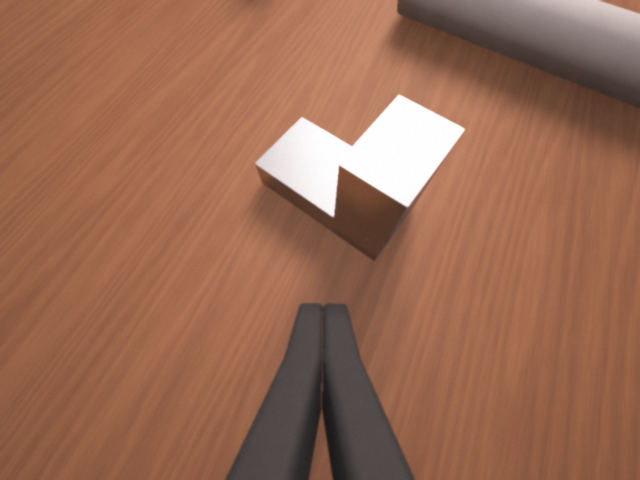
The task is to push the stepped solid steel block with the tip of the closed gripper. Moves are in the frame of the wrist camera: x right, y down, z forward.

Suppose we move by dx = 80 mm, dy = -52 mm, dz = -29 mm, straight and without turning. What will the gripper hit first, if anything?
Nothing

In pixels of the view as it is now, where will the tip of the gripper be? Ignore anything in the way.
(620, 171)
